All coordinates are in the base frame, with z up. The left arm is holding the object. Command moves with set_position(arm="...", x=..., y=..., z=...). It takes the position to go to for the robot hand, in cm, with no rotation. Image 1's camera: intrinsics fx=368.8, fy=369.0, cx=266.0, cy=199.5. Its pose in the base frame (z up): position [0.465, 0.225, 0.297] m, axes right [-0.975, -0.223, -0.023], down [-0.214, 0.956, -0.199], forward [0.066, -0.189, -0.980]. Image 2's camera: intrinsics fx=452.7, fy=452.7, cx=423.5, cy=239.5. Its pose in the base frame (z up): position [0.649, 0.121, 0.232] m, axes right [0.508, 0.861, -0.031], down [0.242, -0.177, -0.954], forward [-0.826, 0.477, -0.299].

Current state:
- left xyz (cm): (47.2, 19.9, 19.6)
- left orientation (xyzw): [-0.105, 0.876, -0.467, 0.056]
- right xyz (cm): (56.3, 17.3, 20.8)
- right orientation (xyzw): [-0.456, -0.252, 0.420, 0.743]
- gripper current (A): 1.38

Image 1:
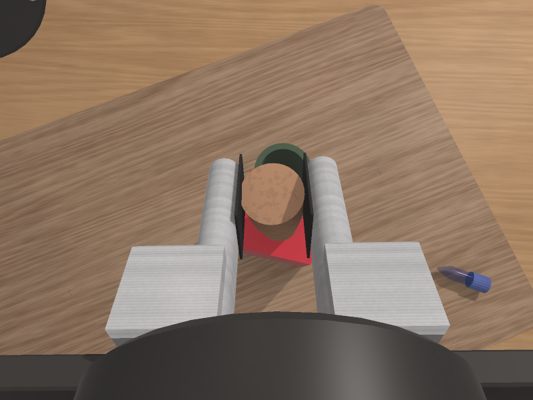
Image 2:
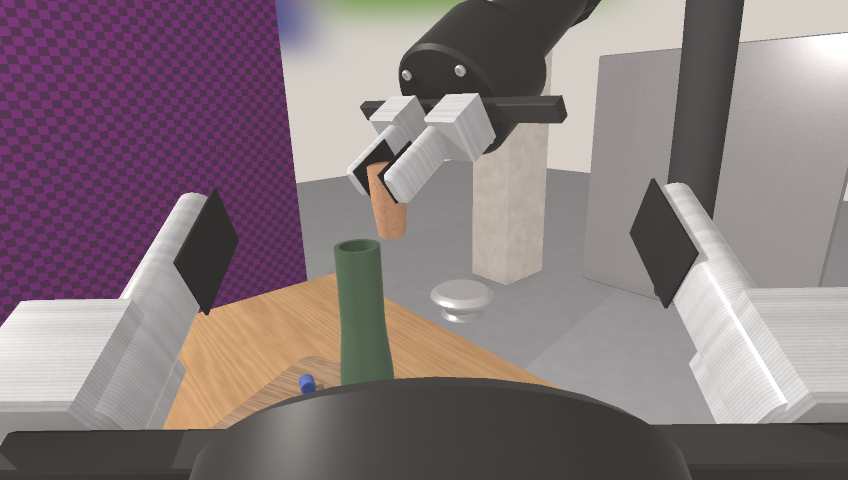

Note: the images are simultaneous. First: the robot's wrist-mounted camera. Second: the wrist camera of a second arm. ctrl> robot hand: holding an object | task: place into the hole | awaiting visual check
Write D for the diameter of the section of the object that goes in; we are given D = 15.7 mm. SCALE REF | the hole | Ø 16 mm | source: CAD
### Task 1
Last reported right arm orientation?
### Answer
[-0.456, -0.252, 0.420, 0.743]
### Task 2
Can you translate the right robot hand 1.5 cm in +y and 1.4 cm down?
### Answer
set_position(arm="right", x=56.3, y=18.8, z=19.4)
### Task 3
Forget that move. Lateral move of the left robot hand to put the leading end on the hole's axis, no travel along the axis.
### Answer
set_position(arm="left", x=47.5, y=18.0, z=19.6)
